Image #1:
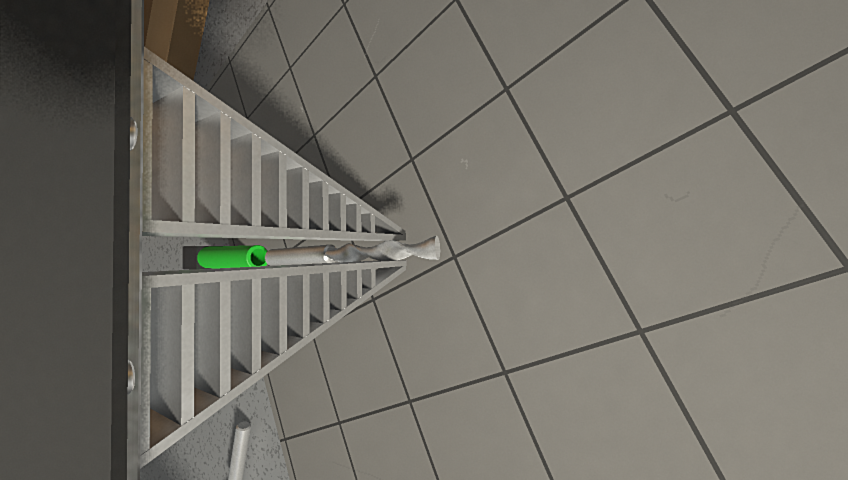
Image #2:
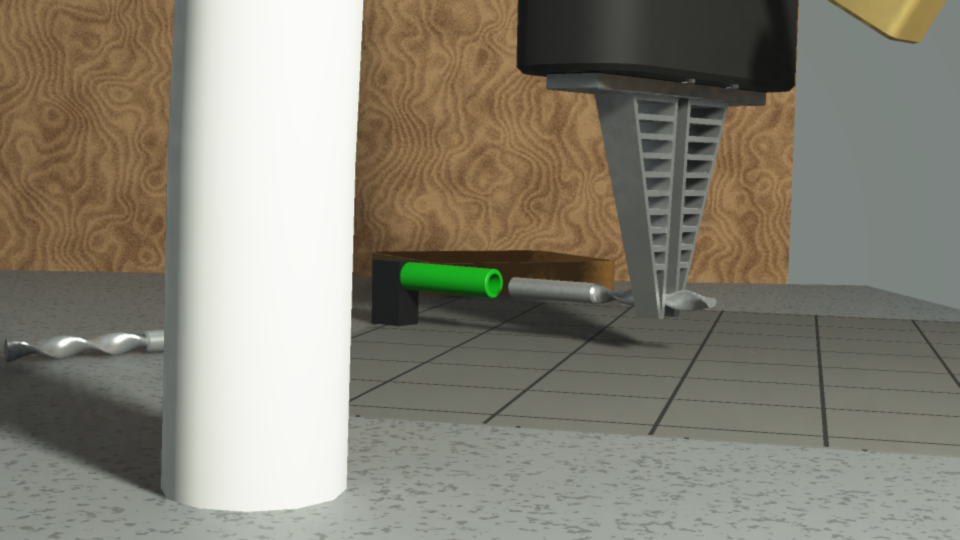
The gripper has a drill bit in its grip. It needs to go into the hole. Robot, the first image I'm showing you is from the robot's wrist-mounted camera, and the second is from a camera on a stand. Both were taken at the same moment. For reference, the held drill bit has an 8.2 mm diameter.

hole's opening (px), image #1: (258, 257)
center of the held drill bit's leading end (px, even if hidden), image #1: (271, 257)
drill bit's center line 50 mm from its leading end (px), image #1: (346, 253)
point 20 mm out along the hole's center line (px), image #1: (283, 257)
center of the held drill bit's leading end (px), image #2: (512, 286)
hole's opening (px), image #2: (494, 283)
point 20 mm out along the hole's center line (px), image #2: (532, 287)
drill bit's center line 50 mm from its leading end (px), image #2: (614, 295)
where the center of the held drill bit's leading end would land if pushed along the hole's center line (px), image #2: (494, 285)
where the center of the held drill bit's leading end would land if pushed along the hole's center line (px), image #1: (259, 257)

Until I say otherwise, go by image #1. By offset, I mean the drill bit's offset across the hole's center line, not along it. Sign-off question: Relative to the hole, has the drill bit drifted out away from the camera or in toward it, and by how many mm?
Out away from the camera, 1 mm

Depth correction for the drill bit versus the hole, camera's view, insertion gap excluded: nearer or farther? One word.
nearer

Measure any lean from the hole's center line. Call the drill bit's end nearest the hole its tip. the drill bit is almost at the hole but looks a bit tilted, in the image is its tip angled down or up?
its tip is angled down.

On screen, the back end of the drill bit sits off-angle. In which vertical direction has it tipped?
Up
